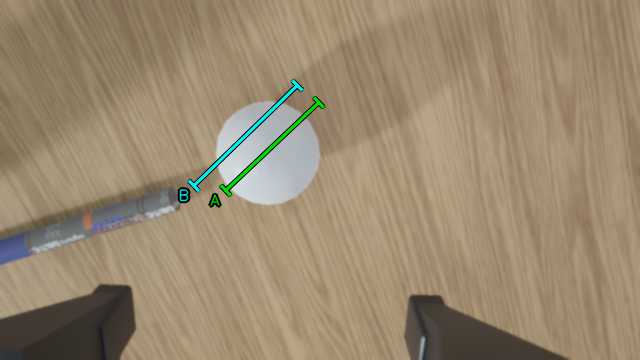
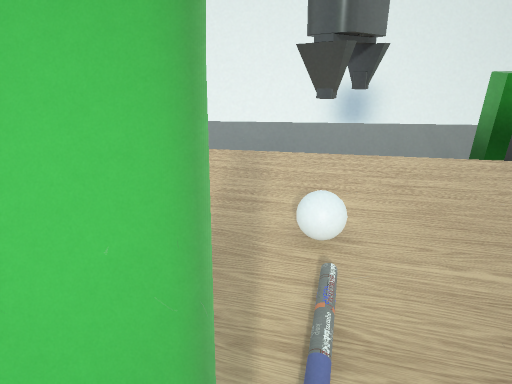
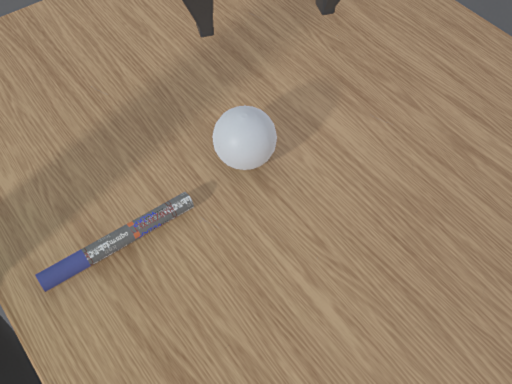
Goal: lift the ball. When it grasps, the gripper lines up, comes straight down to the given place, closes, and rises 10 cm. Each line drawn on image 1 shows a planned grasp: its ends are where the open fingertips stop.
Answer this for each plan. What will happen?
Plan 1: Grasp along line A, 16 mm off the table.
It's held firmly, and lifts cleanly.
